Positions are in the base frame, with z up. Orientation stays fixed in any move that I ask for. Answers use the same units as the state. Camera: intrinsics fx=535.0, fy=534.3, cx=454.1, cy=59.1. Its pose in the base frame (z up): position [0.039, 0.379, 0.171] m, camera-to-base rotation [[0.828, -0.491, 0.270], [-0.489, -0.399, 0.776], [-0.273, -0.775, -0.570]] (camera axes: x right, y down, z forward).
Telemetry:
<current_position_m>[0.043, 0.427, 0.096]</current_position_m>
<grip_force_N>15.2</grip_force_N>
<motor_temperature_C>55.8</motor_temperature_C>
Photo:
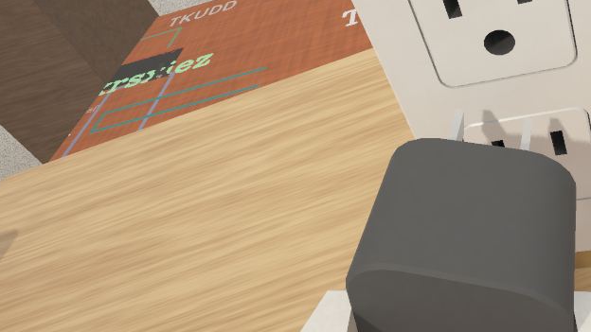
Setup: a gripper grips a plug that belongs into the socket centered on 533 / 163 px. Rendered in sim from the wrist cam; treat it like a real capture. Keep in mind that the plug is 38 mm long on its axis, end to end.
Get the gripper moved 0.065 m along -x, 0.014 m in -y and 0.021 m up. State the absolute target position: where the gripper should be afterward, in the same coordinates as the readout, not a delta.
[-0.022, 0.413, 0.117]
